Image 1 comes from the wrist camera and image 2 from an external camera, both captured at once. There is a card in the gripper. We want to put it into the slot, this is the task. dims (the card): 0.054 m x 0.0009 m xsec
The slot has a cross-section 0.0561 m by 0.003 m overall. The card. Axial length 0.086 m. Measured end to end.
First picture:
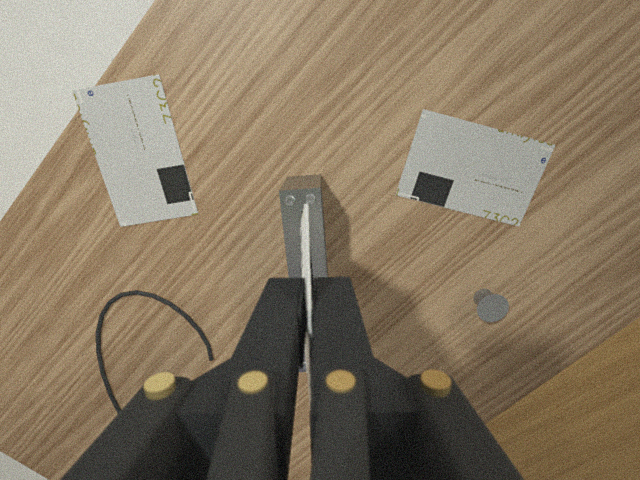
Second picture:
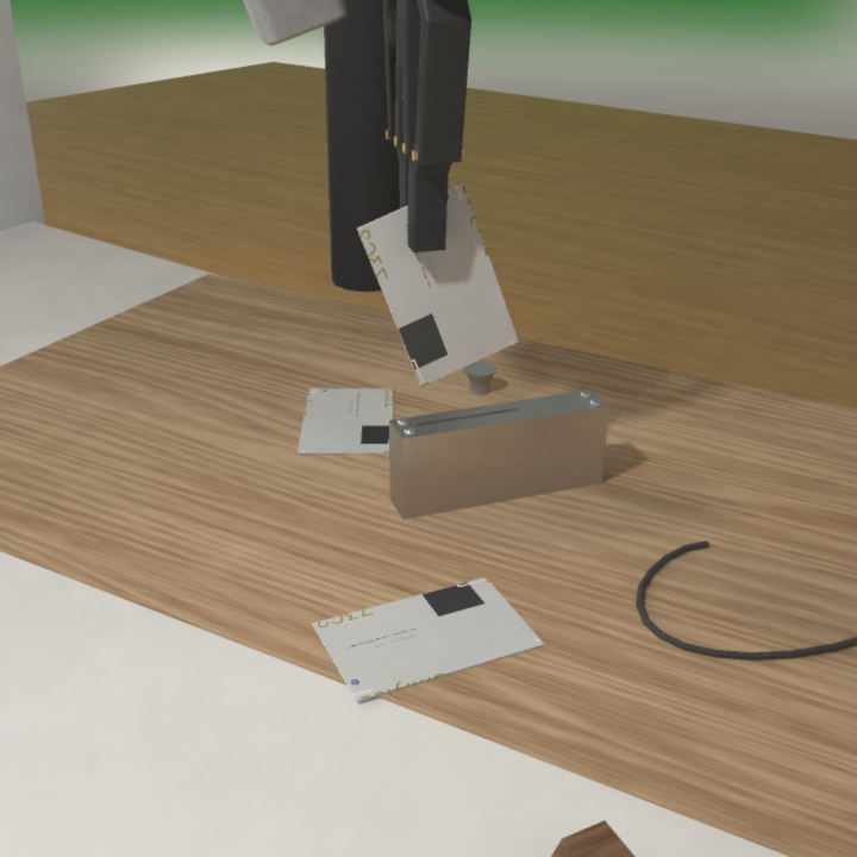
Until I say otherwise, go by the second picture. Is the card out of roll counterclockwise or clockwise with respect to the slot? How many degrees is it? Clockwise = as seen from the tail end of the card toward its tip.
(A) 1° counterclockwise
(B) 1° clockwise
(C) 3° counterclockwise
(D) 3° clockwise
D
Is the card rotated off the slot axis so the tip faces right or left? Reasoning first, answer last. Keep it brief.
Tip at (469, 364)
50 mm back along its center line: (436, 274)
If it were straight, that would be at (472, 267)
The difference has a component of 36.4 px left
At about 2.1 px/mm, that's 36.4 / 2.1 = 17.3 mm
Its tail end leans asin(17.3 / 50) = 20° that way, so its tip points right
Final answer: Right
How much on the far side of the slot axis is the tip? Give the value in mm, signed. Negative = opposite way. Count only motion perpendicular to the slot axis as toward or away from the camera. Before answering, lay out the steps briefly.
The second picture: tip at (469, 364), slot at (468, 416)
The first picture: tip at (303, 282), slot at (308, 260)
Let g be the gap along the axis, d the offset away from the second picture's camera, and s the offset to the right in the second picture
s ≈ -0.3 mm
In the second picture it looks 26.1 mm out along the axis: 0.89 g + 0.45 d = 26.1
In the first picture it looks -1.6 mm across the axis (right is positive): 0.98 d - 0.21 s = -1.6
Solving: g = 30.2 mm, d = -1.7 mm
Final answer: -1.7
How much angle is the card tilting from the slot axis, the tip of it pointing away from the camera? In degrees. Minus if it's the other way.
2
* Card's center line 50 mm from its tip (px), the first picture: (305, 296)
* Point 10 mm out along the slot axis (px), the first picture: (308, 267)
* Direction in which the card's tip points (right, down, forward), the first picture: [-0.07, 0.02, 1.00]
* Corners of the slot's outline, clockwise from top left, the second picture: (416, 423), (517, 407), (520, 410), (418, 425)
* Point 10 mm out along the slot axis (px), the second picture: (469, 399)
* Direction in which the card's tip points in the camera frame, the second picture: [0.34, 0.83, 0.45]
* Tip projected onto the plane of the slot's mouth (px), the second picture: (468, 418)
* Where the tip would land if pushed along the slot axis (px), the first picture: (306, 258)
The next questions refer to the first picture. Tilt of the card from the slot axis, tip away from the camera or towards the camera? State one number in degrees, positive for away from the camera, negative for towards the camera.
20
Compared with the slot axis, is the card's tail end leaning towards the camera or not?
Yes
